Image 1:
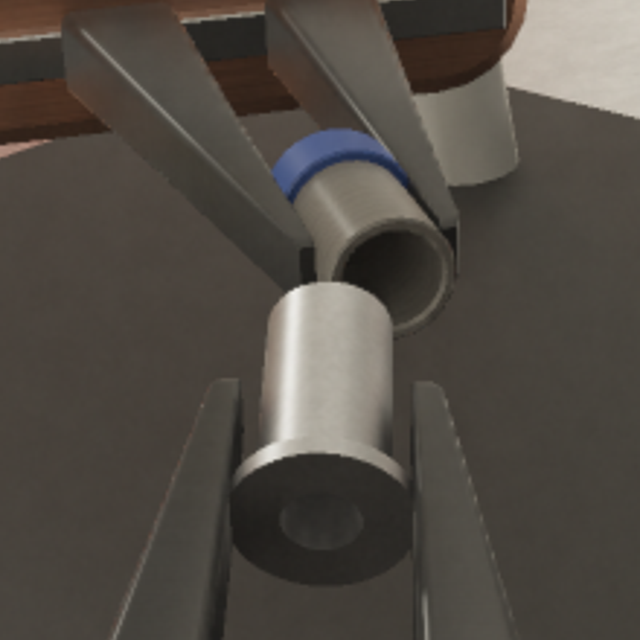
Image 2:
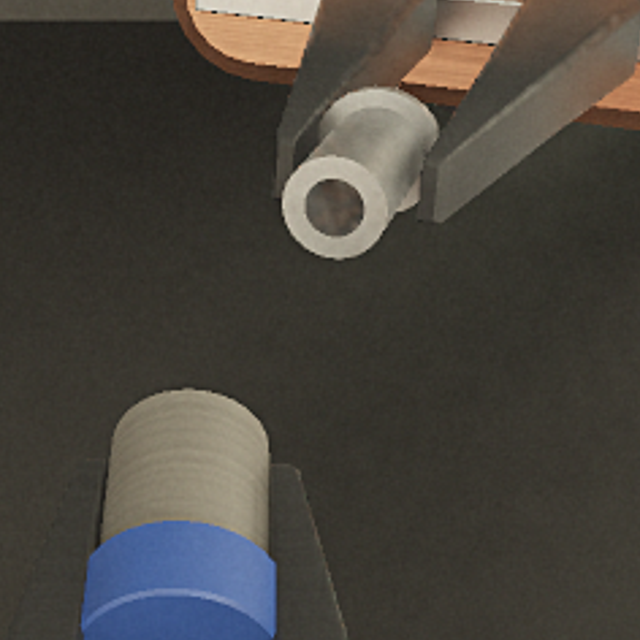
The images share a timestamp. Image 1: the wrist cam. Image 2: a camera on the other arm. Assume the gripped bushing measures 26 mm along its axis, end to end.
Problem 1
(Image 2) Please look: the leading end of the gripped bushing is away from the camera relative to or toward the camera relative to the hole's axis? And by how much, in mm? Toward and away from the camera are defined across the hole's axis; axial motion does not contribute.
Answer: 10 mm toward
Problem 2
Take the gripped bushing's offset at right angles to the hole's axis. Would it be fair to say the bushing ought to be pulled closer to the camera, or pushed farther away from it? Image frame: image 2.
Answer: pushed
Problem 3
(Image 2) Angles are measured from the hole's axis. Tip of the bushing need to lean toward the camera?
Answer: No
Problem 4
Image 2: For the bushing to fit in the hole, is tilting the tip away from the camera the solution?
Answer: Yes
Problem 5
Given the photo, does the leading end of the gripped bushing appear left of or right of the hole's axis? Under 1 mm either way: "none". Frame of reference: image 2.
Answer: right
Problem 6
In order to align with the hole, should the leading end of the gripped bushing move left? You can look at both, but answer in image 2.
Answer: yes
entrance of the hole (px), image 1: [393, 280]
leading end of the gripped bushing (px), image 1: [330, 330]
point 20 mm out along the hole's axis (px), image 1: [444, 353]
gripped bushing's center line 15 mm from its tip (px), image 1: [325, 434]
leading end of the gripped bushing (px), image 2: [334, 208]
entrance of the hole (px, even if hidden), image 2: [190, 447]
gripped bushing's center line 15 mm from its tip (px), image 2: [361, 172]
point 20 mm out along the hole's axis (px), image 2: [197, 333]
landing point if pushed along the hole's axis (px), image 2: [346, 372]
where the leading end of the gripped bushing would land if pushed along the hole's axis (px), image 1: [264, 216]
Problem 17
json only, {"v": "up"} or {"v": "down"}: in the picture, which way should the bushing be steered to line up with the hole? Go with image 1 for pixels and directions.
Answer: {"v": "down"}
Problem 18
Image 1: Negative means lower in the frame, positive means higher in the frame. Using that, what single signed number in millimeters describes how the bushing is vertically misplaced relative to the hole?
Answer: +10 mm
